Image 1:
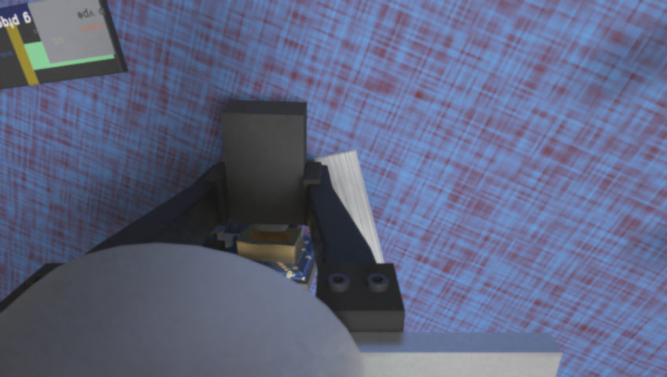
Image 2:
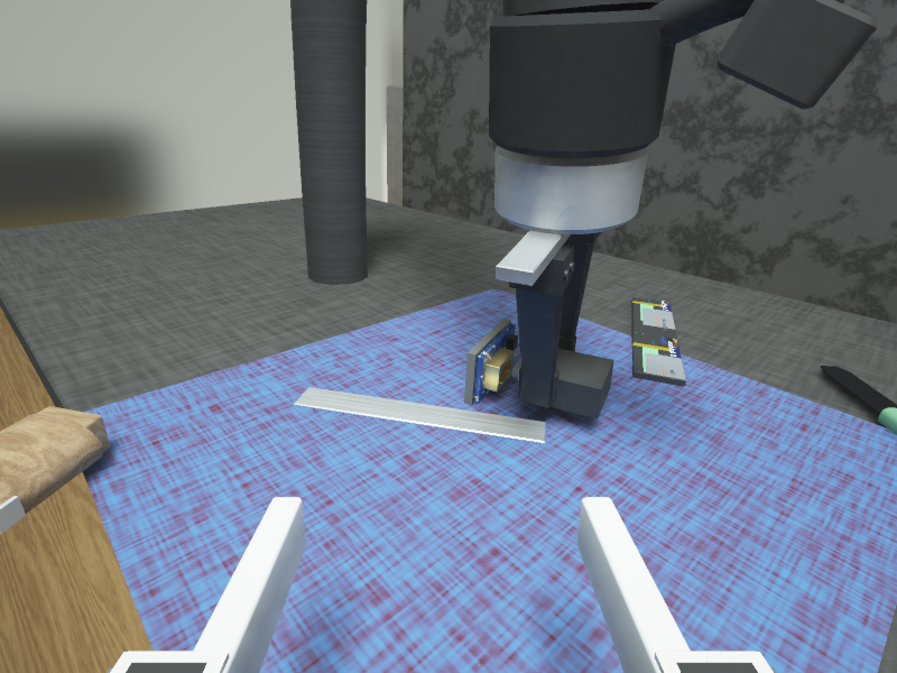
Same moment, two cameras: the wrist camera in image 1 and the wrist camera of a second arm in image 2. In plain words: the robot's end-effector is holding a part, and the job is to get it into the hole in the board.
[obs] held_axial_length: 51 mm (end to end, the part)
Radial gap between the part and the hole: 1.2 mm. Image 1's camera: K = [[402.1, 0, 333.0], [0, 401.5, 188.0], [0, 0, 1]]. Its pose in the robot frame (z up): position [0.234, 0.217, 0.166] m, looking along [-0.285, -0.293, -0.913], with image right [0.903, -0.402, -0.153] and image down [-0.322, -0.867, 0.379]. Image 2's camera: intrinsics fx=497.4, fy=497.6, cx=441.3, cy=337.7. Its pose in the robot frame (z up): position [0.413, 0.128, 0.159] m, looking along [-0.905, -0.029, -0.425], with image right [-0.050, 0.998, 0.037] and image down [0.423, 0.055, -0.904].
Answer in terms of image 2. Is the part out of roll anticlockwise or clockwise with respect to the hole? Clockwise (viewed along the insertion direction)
anticlockwise
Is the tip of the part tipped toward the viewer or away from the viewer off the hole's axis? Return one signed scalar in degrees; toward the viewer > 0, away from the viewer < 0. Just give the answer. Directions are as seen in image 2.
-3
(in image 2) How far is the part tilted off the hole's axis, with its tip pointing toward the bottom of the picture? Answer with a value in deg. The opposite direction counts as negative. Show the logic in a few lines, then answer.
Tip at (516, 367)
50 mm back along its center line: (604, 388)
If it were straight, that would be at (604, 390)
The difference has a component of 1.9 px toward the top of the picture
At about 1.86 px/mm, that's 1.9 / 1.86 = 1.0 mm
Its tail end leans asin(1.0 / 50) = 1° that way, so its tip points toward the bottom of the picture
Final answer: 1
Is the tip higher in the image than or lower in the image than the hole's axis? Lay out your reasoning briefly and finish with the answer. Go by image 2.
Tip at (516, 367), hole at (506, 371)
Gap along the axis ≈ 6.5 mm
Pushed straight in, it lands at (505, 365)
Its miss has a component of 5.7 px toward the top of the picture
Scale that way ≈ 1.7 px/mm
Offset = 5.7 / 1.7 = 3.4 mm
Final answer: higher
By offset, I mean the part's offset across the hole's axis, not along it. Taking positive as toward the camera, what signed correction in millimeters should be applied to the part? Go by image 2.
-4.7 mm
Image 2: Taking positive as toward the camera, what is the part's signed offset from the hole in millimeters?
+4.7 mm
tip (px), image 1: (271, 227)
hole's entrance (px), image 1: (270, 234)
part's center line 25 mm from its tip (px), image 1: (269, 172)
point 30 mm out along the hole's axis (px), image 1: (266, 170)
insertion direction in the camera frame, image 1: [0.00, 0.92, 0.38]
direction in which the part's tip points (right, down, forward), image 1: [-0.03, 0.90, 0.43]
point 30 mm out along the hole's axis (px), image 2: (555, 384)
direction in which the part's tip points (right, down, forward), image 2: [-0.88, -0.20, 0.44]
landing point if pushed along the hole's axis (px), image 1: (272, 241)
